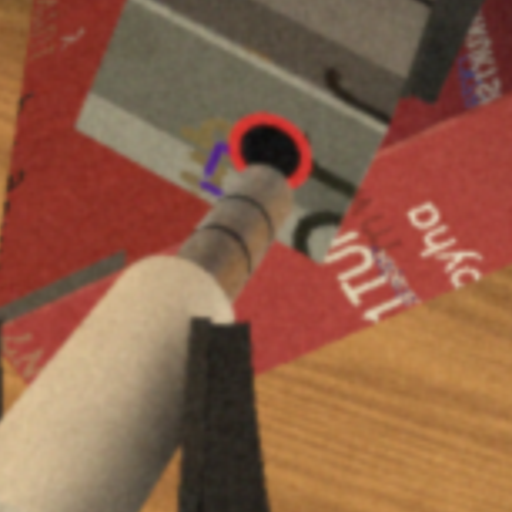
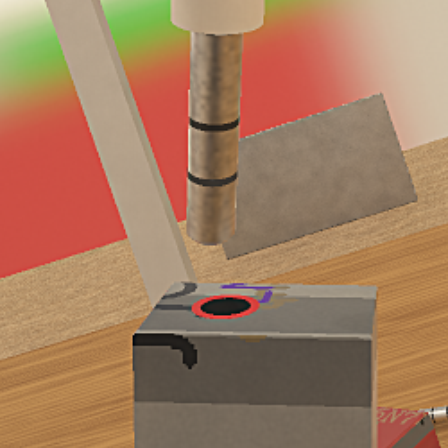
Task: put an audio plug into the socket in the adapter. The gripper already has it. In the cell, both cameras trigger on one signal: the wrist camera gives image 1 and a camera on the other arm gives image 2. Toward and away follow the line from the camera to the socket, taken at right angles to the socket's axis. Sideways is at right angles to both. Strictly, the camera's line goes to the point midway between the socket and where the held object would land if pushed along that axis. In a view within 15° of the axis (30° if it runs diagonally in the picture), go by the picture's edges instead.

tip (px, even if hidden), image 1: (264, 194)
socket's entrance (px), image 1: (269, 152)
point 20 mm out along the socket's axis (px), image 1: (213, 276)
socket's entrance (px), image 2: (225, 306)
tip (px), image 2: (210, 236)
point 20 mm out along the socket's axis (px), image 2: (224, 160)
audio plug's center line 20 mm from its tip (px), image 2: (215, 95)
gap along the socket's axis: 10.6 mm
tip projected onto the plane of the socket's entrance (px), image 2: (211, 315)
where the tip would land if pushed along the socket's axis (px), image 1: (291, 132)

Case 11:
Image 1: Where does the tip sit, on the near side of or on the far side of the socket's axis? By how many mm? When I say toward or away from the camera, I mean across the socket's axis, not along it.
3.5 mm to the near side

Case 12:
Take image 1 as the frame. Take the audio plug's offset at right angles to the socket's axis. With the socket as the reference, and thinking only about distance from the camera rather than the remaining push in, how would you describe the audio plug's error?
Closer to the camera than the target

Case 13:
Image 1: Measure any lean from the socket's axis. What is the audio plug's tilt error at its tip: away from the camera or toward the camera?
The tip is off by 14° away from the camera.

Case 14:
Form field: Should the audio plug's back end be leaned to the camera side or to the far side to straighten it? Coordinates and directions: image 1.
The back end should be leaned 14° to the far side.

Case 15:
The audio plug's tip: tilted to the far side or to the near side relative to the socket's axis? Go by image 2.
far side

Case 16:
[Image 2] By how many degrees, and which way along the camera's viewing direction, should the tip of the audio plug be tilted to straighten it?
15° toward the camera

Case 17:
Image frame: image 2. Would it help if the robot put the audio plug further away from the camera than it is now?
Yes

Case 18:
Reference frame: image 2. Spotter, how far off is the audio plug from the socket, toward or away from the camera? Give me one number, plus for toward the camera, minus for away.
+3.1 mm
